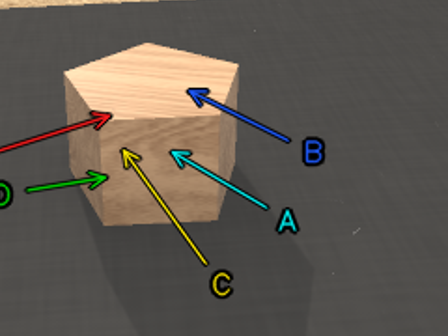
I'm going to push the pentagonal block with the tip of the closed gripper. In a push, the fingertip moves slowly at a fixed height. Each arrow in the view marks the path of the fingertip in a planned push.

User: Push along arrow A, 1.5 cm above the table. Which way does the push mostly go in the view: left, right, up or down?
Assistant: left

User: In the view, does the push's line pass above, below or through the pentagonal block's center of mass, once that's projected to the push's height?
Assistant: Through it

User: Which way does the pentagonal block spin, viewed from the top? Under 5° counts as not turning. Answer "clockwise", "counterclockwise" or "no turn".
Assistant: no turn
